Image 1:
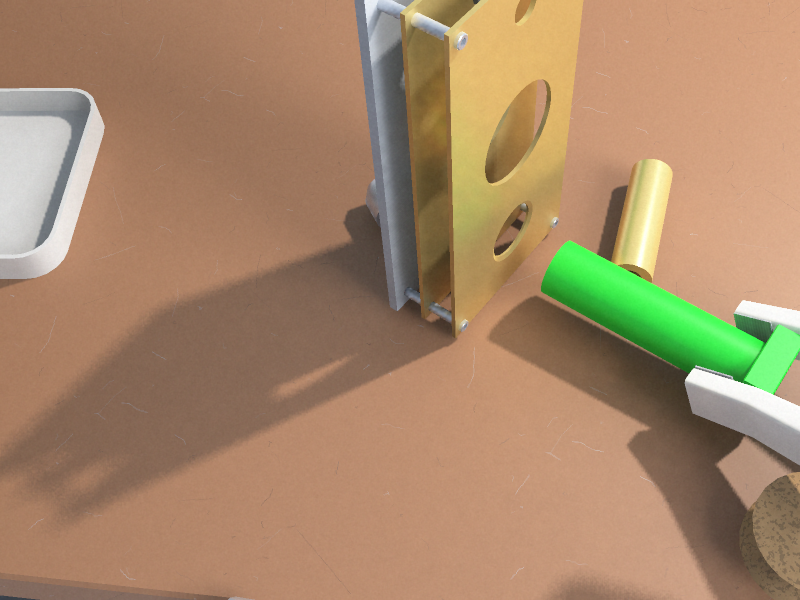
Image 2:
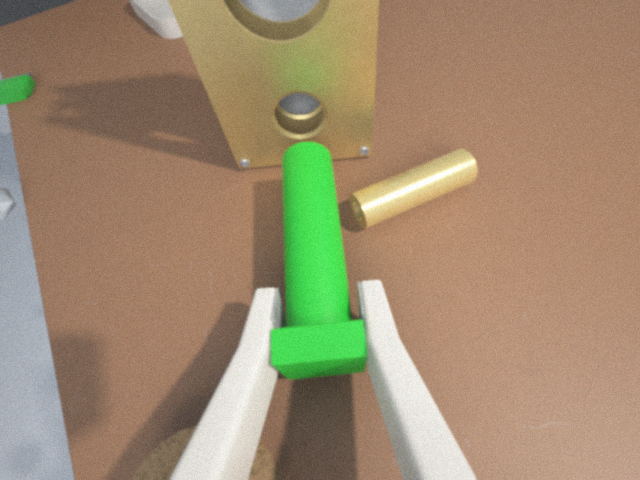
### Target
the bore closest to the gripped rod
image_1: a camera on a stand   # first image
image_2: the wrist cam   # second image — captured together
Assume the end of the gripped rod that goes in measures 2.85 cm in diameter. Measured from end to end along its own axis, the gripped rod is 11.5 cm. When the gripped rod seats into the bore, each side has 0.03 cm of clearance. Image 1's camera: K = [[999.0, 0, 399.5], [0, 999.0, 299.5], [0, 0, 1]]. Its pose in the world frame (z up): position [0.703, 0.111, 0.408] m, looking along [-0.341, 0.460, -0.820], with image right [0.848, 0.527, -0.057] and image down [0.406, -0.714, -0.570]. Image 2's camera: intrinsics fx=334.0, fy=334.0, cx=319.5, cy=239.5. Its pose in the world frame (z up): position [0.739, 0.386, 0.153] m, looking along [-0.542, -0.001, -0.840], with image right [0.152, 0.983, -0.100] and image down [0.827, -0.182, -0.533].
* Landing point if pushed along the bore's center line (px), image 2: (306, 132)

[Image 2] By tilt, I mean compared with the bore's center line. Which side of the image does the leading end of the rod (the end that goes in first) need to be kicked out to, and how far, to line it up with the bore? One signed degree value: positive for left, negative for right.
-2.3°

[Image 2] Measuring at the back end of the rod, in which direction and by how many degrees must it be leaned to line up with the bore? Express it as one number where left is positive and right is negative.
+2.3°
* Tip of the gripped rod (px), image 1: (556, 266)
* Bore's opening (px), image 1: (513, 231)
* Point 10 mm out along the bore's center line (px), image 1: (530, 240)
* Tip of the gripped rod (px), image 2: (306, 160)
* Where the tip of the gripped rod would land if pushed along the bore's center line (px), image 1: (515, 243)
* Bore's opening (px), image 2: (299, 116)
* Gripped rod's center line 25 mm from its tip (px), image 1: (601, 291)
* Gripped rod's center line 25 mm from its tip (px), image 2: (309, 194)

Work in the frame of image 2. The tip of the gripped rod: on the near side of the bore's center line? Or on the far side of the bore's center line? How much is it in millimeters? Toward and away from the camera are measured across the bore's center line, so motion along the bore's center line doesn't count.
12 mm to the far side

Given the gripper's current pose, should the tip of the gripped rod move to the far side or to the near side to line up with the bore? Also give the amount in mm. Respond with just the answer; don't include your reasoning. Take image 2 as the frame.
12 mm to the near side
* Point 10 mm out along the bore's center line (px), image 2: (299, 127)

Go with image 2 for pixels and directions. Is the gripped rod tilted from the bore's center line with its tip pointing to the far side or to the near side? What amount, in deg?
1.3° to the near side
